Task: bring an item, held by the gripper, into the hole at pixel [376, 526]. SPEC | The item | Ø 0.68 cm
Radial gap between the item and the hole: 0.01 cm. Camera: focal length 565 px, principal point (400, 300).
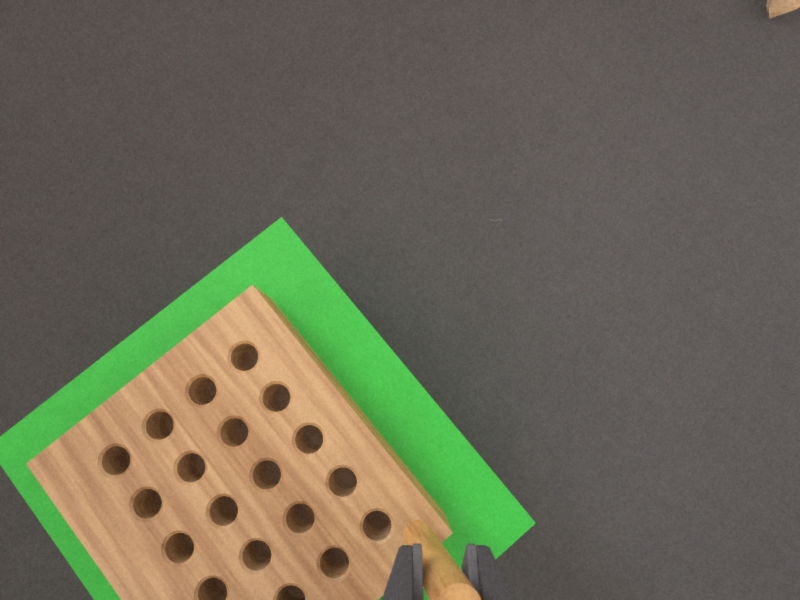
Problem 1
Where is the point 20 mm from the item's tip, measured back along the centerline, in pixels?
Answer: (429, 555)
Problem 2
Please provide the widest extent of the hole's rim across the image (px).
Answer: 30
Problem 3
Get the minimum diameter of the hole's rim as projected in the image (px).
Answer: 29
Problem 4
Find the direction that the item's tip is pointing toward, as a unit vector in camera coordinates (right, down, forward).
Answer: [-0.08, 0.21, 0.98]
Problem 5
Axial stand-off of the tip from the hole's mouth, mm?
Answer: Can't tell exactly when looking along the axis: about 0 to 8 mm. A side view would help.
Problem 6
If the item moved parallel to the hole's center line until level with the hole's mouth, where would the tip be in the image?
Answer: (416, 528)
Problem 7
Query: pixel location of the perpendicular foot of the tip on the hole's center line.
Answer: (375, 532)
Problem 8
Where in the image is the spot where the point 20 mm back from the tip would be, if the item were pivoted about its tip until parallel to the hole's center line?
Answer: (420, 560)
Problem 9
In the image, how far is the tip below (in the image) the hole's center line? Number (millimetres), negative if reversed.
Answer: 0.6
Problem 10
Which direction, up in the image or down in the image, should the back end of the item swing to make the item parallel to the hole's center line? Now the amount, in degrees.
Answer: 2° down
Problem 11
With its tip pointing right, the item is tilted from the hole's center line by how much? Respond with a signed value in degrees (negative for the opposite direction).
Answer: -5
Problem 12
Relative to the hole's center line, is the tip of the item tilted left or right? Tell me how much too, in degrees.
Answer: 5° left
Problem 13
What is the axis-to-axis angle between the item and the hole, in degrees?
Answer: 5
